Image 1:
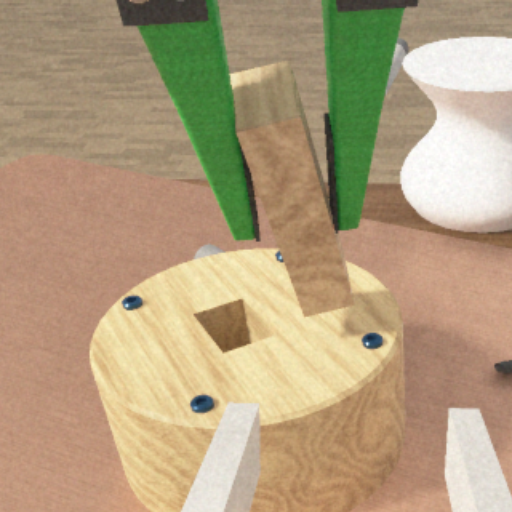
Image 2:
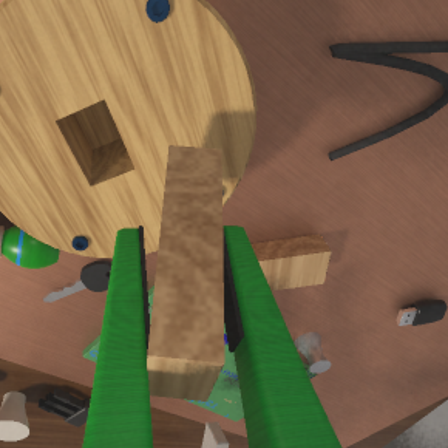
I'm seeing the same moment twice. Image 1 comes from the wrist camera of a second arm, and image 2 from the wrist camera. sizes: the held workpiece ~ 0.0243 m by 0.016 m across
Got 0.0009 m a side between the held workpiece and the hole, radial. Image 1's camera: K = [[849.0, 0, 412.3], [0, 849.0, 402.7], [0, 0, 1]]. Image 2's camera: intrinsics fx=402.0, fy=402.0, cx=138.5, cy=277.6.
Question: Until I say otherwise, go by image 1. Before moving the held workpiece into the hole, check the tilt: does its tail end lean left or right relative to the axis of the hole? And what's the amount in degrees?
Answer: 10° left
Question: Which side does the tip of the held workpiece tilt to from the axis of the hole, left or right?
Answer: Right
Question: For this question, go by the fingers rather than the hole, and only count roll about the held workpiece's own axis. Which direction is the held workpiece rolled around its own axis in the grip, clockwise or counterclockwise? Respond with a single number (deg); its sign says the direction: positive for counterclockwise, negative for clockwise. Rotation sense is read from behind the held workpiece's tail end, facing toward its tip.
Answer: 1
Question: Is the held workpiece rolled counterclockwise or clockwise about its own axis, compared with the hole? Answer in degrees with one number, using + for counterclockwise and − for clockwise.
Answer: -22
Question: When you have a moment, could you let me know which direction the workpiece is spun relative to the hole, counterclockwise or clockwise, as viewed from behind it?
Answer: Clockwise
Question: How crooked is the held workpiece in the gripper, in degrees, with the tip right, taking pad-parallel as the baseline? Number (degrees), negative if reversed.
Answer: 9
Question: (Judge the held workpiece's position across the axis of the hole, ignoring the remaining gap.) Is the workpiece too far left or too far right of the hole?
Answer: right
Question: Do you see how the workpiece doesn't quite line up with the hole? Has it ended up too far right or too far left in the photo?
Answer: It's ended up too far right.
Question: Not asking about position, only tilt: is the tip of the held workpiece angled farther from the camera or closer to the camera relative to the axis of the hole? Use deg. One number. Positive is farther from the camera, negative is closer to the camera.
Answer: 14
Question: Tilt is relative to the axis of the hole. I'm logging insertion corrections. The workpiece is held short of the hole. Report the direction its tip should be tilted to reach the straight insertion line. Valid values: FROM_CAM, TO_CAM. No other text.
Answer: TO_CAM
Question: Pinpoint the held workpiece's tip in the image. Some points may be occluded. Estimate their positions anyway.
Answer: (324, 284)
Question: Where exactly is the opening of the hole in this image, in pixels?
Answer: (233, 324)
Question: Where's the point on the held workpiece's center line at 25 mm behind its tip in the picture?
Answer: (306, 226)
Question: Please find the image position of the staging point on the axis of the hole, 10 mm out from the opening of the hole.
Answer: (228, 298)
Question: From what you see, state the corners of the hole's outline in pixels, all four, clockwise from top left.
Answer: (192, 314), (242, 298), (275, 335), (223, 353)
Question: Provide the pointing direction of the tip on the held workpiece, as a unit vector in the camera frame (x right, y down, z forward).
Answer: [0.13, 0.56, 0.82]
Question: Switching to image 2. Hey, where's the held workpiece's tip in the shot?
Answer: (190, 177)
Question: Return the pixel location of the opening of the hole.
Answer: (97, 146)
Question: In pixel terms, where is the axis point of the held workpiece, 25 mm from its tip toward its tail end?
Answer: (187, 234)
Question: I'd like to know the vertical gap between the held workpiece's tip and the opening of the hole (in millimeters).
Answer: 14.5
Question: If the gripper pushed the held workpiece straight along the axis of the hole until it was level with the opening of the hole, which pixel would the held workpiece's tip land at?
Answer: (184, 157)
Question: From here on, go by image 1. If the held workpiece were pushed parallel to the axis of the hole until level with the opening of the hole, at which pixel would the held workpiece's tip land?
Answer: (328, 322)
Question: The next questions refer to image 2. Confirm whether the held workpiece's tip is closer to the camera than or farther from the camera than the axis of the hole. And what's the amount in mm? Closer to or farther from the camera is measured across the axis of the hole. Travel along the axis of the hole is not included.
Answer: 9.6 mm farther
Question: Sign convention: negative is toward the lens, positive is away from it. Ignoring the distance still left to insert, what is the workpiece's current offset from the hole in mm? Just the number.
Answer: 9.6
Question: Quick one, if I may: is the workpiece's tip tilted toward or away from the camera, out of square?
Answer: Toward
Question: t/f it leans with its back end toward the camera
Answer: false
